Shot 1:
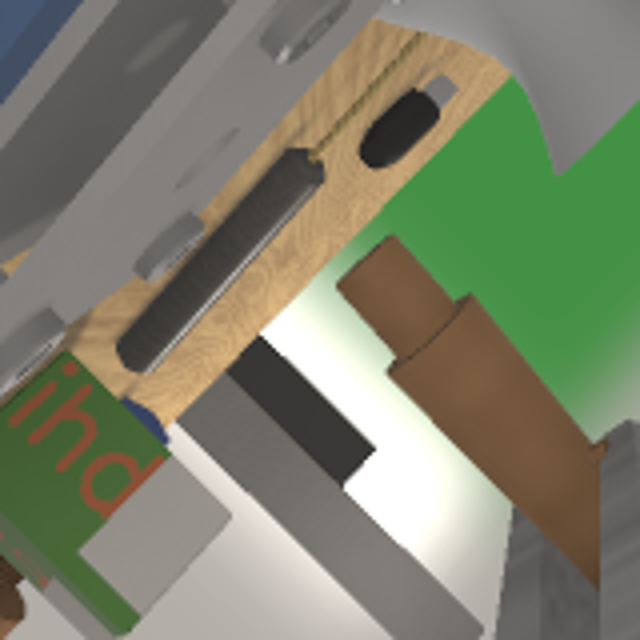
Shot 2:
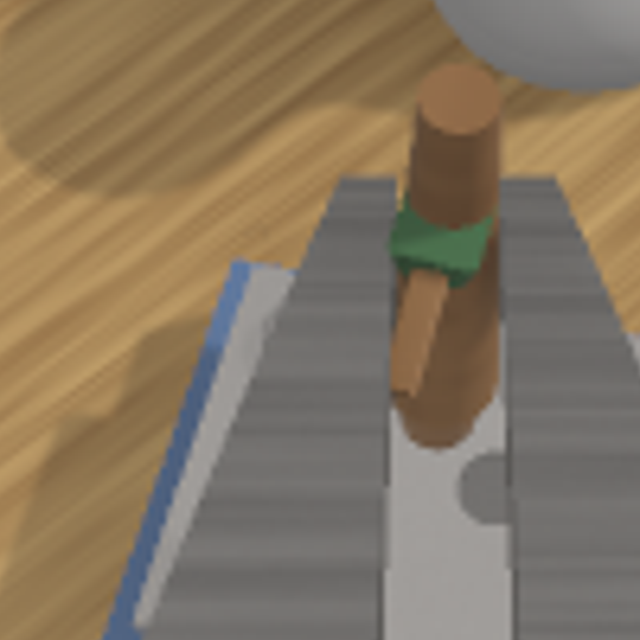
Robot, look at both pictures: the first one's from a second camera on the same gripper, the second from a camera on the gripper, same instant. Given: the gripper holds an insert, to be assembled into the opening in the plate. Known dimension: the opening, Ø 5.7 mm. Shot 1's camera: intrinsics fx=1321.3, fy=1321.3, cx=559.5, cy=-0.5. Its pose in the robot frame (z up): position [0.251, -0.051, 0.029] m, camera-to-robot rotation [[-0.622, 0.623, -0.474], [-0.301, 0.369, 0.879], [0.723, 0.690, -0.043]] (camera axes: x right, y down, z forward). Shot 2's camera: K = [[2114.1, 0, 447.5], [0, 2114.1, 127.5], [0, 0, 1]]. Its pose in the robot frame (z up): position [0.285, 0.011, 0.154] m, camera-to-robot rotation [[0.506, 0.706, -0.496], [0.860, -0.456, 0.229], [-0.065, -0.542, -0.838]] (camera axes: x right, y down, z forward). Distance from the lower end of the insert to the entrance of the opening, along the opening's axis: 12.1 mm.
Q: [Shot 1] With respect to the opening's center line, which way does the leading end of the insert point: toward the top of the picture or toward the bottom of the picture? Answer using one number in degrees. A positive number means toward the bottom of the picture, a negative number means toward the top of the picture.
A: -4
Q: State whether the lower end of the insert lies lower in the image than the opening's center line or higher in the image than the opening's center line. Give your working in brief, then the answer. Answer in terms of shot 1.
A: Leading end at x=363, y=259, opening at x=207, y=158
Gap along the axis ≈ 12.1 mm
Pushed straight in, it lands at x=229, y=128
Its miss has a component of 36.8 px toward the top of the picture
Scale that way ≈ 15.81 px/mm
Offset = 36.8 / 15.81 = 2.3 mm
Answer: Higher
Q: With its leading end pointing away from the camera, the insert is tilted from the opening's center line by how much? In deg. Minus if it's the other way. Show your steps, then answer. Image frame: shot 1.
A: If it were straight, the insert would be seen about 89° from end-on
It's seen about 93° from end-on
Its tail end leans 93 - 89 = 4° further from the camera, so its leading end points nearer to the camera
Answer: -4
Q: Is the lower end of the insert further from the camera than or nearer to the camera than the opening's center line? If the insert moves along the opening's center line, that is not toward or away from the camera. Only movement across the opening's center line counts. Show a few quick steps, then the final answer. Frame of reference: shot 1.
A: Shot 1: leading end at x=363, y=259, opening at x=207, y=158
Shot 2: leading end at x=437, y=416, opening at x=496, y=488
Let g be the gap along the axis, d the offset away from shot 1's camera, and s the offset downward in shot 1
s ≈ -2.3 mm
In shot 1 it looks 11.6 mm out along the axis: 0.99 g + 0.15 d = 11.6
In shot 2 it looks -3.3 mm across the axis (right is positive): 0.78 d + 0.63 s = -3.3
Solving: g = 12.1 mm, d = -2.4 mm
Answer: Nearer
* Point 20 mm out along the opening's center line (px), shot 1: x=425, y=371
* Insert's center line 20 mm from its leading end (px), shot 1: x=569, y=491
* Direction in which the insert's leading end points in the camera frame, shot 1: [-0.66, -0.75, -0.01]
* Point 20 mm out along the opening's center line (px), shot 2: x=481, y=360
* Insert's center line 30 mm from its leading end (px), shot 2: x=453, y=179
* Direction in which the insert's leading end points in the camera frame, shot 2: [-0.03, 0.54, 0.84]
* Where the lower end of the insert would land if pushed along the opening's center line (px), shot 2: x=449, y=489
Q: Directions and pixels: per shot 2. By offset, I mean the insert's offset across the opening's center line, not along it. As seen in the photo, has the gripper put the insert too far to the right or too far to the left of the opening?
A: It has put it too far to the left.
